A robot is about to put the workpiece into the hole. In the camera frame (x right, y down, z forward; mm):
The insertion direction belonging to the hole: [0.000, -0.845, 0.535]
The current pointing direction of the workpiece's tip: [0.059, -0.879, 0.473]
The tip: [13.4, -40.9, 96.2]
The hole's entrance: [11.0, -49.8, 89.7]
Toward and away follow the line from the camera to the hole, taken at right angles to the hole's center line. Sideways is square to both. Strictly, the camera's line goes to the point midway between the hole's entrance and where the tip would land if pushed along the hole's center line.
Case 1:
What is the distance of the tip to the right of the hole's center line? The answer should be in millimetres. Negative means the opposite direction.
0.1
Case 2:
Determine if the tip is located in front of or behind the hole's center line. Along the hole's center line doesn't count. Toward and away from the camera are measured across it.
Behind
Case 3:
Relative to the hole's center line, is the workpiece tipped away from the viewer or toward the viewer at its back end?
Away
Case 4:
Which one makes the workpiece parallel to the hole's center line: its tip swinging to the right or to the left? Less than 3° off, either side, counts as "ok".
Left
